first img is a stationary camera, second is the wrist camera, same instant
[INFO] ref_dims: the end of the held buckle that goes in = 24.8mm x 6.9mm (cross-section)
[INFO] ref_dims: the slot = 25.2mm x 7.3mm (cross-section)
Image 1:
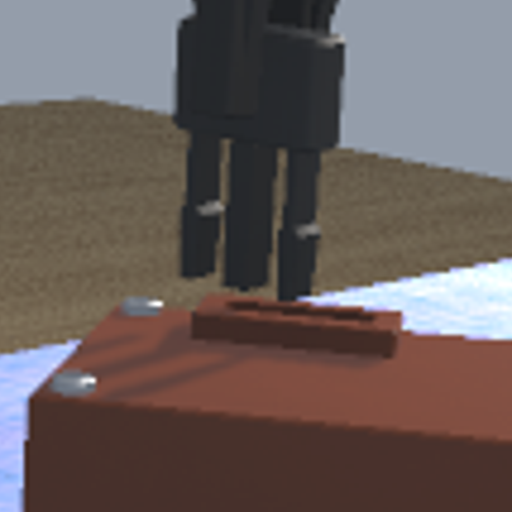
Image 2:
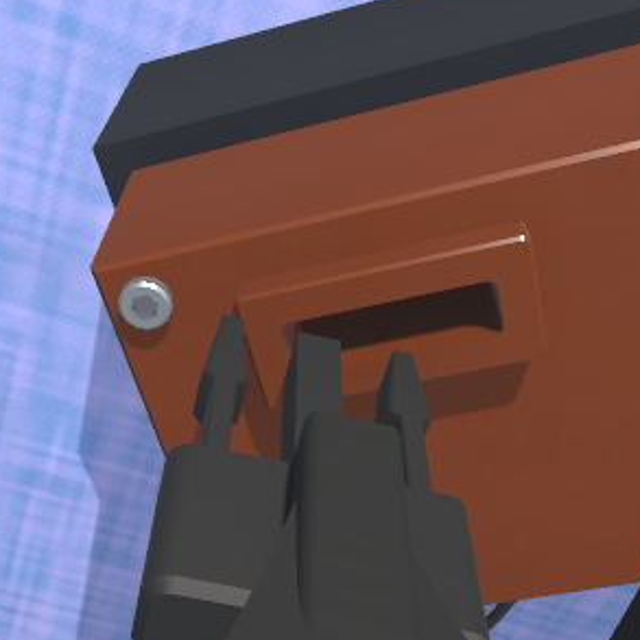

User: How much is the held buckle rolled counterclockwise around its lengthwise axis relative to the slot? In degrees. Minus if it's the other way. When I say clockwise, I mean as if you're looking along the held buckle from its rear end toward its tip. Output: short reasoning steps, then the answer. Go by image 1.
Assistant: Across its tip, its midline runs from (191, 273) to (300, 299)
Matched to the slot, that would run from (178, 280) to (311, 292)
So it's rolled about 28° clockwise
Answer: -28
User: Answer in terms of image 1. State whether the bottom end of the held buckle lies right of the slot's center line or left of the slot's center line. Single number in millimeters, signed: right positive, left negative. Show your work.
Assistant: Tip at (245, 286), slot at (299, 311)
Gap along the axis ≈ 3.3 mm
Pushed straight in, it lands at (243, 305)
Its miss has a component of 55.9 px left
Scale that way ≈ 6.01 px/mm
Offset = 55.9 / 6.01 = 9.3 mm
Answer: -9.3
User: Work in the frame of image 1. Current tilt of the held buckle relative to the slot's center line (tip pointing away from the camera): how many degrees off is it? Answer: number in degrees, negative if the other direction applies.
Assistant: +2
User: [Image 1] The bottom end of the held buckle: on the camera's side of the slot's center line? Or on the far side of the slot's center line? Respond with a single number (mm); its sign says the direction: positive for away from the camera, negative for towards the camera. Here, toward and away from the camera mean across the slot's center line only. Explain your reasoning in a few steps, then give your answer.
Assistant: Image 1: tip at (245, 286), slot at (299, 311)
Image 2: tip at (311, 358), slot at (391, 329)
Let g be the gap along the axis, d the offset away from image 1's camera, and s the offset to the right in image 1
s ≈ -9.3 mm
In image 1 it looks 3.4 mm out along the axis: 0.98 g + 0.22 d = 3.4
In image 2 it looks 2.2 mm out along the axis: 0.49 g - 0.85 d - 0.19 s = 2.2
Solving: g = 3.2 mm, d = 1.3 mm
Answer: +1.3
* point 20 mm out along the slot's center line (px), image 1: (308, 193)
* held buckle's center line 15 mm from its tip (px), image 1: (250, 198)
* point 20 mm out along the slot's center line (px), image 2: (401, 427)
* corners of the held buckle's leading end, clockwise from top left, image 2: (222, 313), (414, 354), (396, 401), (211, 362)
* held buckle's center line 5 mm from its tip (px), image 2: (311, 383)
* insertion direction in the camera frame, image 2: [0.06, -0.56, 0.82]
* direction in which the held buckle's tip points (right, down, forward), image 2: [0.05, -0.59, 0.80]
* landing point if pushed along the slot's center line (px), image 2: (312, 344)
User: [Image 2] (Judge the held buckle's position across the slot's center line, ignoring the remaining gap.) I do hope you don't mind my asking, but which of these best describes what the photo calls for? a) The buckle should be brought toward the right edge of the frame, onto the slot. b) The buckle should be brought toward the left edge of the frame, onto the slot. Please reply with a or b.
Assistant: a
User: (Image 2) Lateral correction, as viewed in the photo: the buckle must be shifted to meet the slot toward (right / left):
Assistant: Right
